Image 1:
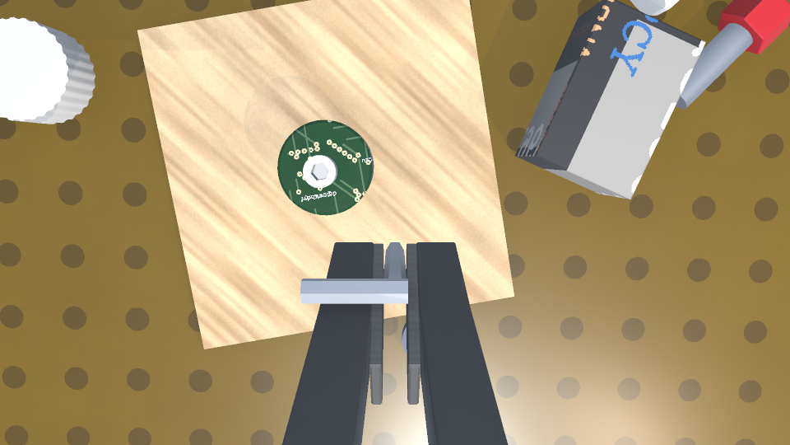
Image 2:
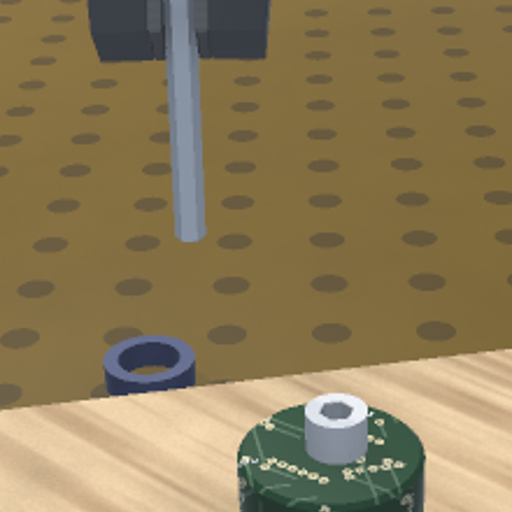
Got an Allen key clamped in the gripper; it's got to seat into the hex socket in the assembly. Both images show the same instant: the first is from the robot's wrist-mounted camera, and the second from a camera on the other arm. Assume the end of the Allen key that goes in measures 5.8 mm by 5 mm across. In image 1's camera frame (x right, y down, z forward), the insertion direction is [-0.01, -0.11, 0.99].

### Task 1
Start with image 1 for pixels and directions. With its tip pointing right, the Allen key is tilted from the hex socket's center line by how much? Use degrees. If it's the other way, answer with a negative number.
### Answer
0.7
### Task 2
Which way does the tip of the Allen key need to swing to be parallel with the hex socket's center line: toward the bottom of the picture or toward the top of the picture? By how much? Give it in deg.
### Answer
0.2 deg down
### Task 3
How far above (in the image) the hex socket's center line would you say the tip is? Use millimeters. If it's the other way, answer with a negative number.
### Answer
-24.2
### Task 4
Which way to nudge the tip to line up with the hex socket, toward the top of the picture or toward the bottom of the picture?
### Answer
up
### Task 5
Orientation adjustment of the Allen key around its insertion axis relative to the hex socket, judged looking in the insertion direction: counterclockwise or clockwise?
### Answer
counterclockwise
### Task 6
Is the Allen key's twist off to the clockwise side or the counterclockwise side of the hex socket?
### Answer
clockwise
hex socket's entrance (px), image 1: (319, 171)
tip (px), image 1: (395, 250)
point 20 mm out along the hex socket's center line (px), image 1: (312, 173)
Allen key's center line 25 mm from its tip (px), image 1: (395, 263)
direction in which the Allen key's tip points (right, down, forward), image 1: [0.00, -0.11, 0.99]
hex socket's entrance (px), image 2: (336, 410)
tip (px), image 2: (190, 237)
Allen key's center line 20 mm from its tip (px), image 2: (185, 139)
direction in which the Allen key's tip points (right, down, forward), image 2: [0.01, 0.88, 0.47]
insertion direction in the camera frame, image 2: [0.02, 0.88, 0.47]
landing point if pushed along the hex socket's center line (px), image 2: (197, 346)
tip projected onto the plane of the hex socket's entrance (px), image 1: (394, 239)
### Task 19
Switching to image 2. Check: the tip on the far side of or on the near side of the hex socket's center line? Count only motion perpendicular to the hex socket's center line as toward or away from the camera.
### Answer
far side
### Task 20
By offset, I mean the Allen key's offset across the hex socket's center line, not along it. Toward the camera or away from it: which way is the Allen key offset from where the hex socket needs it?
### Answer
Away
